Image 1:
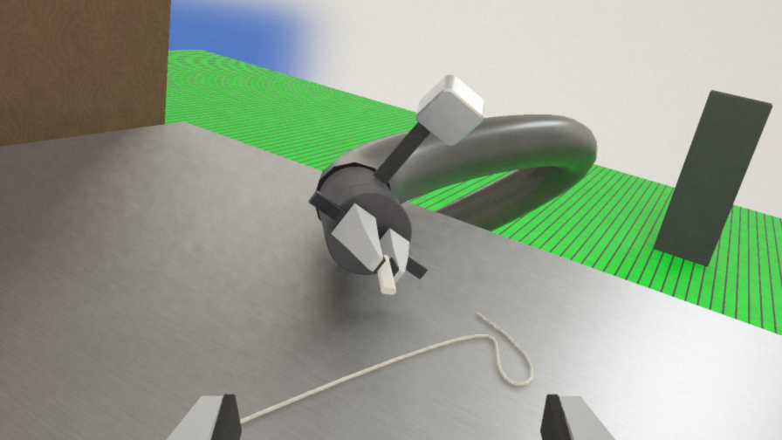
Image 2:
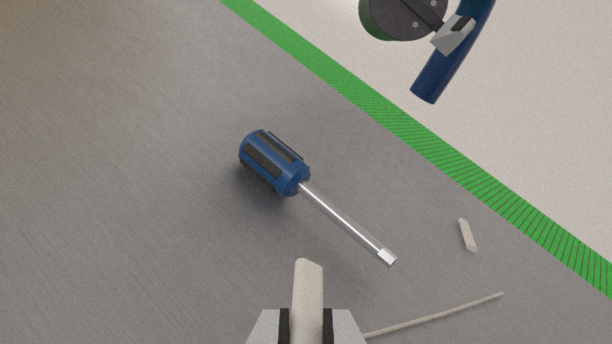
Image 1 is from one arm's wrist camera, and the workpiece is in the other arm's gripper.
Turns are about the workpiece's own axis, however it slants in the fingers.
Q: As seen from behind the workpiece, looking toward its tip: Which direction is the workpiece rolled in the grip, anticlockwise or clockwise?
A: clockwise
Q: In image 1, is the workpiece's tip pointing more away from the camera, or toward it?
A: toward
